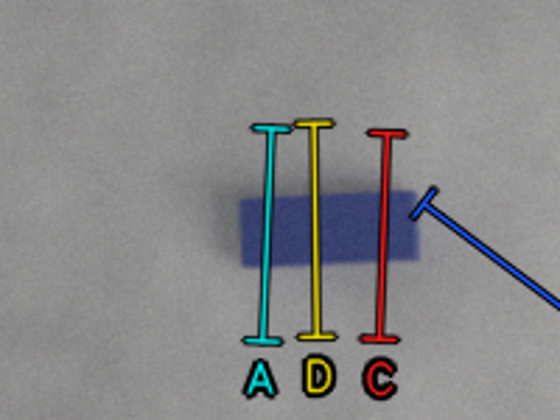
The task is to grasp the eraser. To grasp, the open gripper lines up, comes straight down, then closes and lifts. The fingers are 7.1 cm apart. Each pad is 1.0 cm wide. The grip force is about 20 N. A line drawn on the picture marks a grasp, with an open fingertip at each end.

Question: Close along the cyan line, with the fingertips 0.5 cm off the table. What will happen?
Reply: It's held firmly, and lifts cleanly.
